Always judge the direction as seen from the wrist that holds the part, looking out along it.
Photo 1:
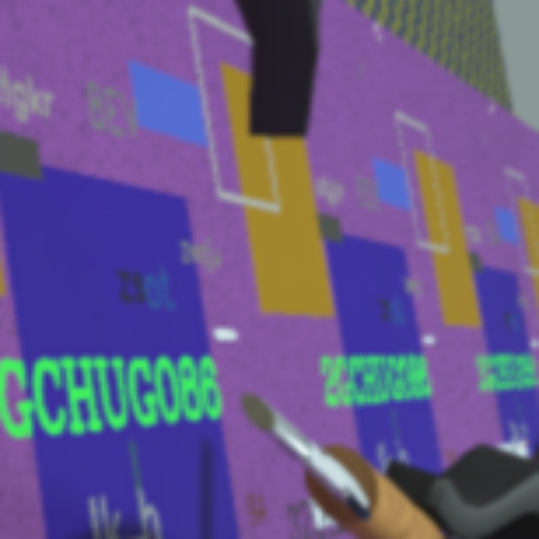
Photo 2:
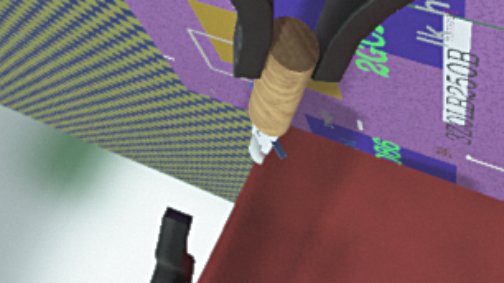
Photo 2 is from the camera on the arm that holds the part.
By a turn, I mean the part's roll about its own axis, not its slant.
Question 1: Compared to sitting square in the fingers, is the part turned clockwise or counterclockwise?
Counterclockwise
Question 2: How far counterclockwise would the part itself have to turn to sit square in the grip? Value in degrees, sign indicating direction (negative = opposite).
-29
